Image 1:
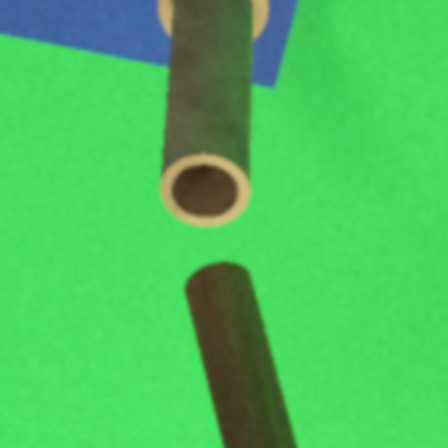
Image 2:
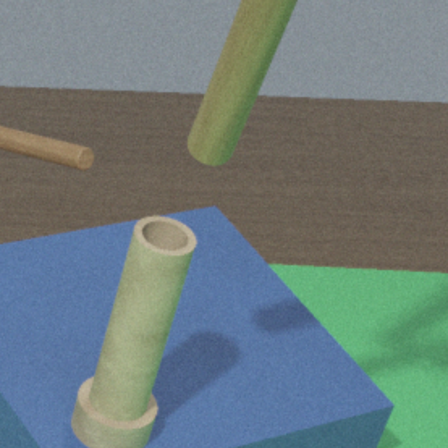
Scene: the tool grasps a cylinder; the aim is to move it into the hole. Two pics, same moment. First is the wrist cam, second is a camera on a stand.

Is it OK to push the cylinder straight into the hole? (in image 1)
No. Tilt the cylinder's tail end 14 deg left and 11 deg toward the camera, pivoting on its tip. Shift the cylinder 1.7 mm left and 2.6 mm away from the camera. Then push it straight in.
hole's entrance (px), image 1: [205, 191]
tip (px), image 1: [216, 279]
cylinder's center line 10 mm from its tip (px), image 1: [236, 354]
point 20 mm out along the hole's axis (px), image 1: [199, 308]
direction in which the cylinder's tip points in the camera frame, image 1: [-0.23, -0.88, 0.41]
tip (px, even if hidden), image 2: [209, 148]
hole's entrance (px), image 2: [165, 235]
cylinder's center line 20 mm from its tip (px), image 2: [242, 66]
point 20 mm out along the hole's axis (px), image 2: [193, 135]
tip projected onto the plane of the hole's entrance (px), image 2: [183, 237]
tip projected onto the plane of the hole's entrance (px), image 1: [220, 174]
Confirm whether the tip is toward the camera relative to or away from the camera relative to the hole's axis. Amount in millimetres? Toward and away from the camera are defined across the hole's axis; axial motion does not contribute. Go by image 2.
0.9 mm away
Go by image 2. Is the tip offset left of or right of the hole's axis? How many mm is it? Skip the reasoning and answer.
3.0 mm right
